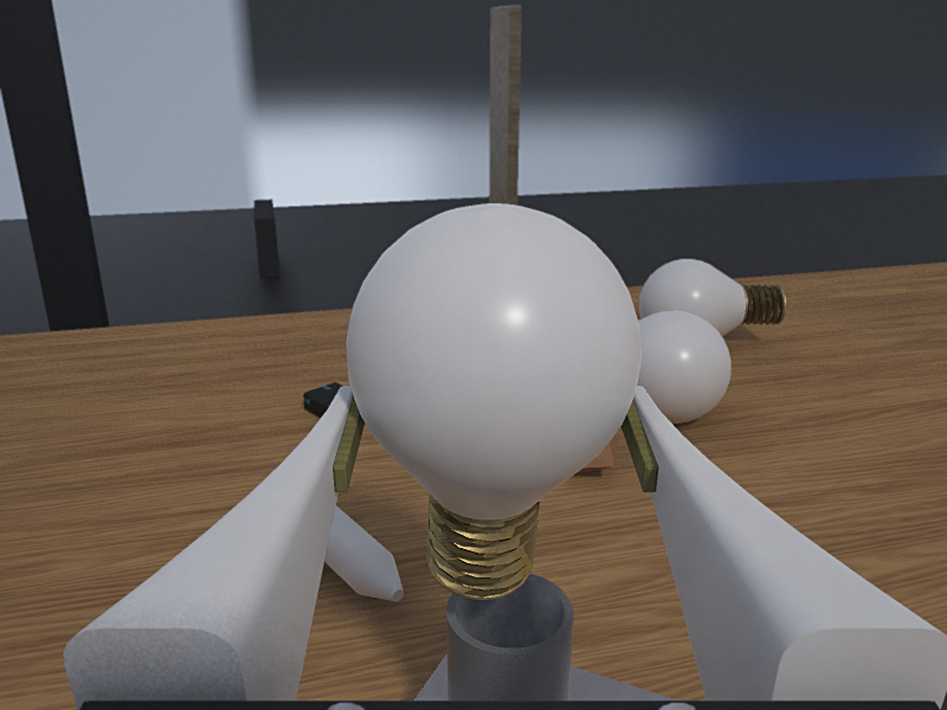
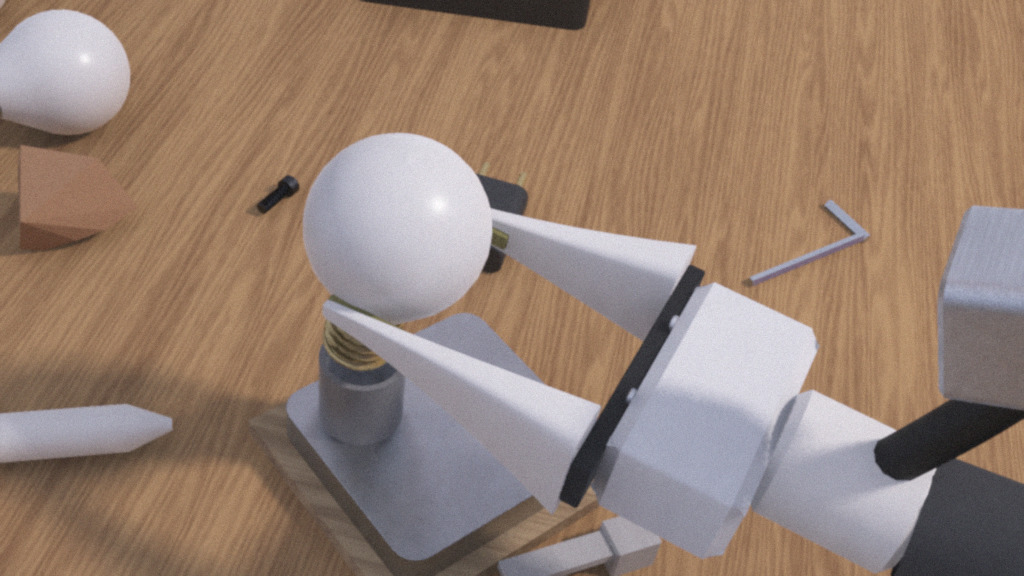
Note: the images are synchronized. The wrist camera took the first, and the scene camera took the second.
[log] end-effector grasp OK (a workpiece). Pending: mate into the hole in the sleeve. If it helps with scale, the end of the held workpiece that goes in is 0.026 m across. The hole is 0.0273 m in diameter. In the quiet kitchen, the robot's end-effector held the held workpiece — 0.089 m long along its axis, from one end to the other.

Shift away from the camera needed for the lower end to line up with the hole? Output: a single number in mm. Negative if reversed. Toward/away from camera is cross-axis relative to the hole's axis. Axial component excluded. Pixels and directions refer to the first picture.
+2.1

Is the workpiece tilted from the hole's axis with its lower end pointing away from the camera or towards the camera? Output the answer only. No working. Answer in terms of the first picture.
Away

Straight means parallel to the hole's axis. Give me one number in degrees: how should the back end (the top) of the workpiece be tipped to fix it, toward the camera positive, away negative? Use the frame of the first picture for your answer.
-10.9°

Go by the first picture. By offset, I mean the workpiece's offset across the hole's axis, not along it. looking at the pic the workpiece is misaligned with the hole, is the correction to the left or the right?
to the right

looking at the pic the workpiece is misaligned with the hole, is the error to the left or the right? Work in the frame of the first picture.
to the left

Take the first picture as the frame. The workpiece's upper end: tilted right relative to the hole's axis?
Yes
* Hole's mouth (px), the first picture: [509, 609]
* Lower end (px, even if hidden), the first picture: [480, 560]
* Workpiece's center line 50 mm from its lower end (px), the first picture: [490, 391]
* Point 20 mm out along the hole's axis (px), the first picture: [511, 542]
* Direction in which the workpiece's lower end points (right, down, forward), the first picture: [-0.04, 0.84, 0.54]
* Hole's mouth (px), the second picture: [363, 356]
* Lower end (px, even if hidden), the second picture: [357, 342]
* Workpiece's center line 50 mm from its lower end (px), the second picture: [390, 248]
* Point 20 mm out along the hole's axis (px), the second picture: [365, 319]
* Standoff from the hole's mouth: 16.0 mm
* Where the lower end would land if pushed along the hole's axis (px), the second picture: [356, 372]
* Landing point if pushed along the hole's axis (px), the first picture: [480, 614]

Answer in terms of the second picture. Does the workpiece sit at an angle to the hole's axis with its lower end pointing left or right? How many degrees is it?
Left, 10.6°

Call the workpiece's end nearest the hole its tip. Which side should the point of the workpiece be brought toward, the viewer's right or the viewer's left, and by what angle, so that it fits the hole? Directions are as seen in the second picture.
The viewer's right, 10.6°
